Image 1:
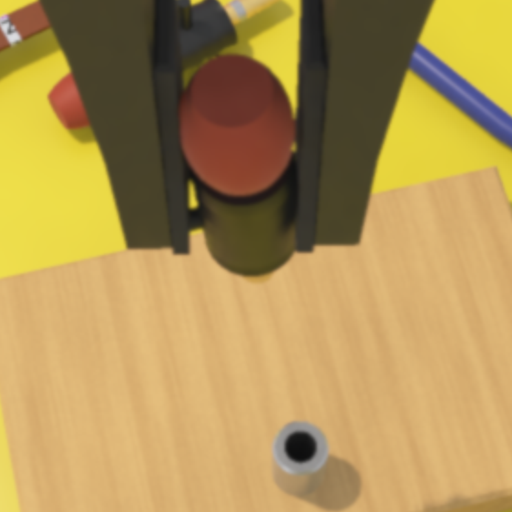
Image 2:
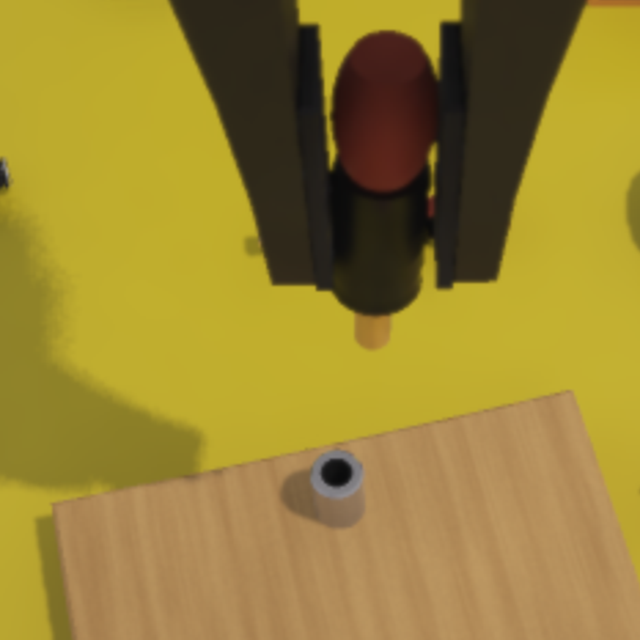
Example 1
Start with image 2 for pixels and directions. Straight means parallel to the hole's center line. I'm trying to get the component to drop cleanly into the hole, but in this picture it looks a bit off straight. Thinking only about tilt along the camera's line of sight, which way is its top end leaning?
Away from the camera
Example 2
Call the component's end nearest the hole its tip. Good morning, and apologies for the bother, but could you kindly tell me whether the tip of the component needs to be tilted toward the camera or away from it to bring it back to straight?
Away
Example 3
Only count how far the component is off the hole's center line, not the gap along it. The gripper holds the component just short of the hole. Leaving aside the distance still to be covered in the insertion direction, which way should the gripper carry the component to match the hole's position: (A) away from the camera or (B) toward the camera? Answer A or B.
A
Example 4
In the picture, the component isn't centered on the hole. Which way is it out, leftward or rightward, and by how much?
Rightward, 5.4 mm
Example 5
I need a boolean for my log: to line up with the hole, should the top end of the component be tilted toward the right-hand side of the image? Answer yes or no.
no
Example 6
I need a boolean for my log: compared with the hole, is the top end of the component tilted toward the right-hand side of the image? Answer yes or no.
yes
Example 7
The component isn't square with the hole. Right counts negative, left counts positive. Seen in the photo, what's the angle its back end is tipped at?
-3°
